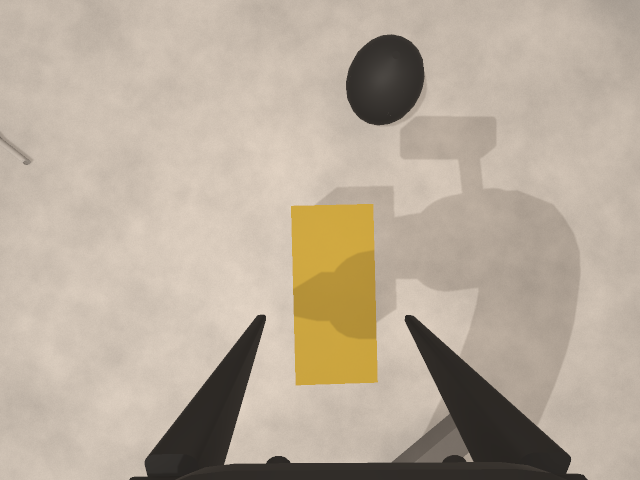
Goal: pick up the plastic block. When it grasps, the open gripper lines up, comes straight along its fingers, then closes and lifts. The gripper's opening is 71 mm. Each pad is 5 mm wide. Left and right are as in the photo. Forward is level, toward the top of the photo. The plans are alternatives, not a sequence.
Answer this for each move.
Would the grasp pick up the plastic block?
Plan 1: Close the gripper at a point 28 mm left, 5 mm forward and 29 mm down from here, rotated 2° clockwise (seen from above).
No
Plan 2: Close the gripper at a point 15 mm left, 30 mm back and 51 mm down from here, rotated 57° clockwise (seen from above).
No
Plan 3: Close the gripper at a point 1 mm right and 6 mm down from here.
No
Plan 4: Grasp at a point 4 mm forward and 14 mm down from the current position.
Yes
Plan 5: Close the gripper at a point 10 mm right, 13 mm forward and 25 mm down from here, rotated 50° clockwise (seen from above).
No
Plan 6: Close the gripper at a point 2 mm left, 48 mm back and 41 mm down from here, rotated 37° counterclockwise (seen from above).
No
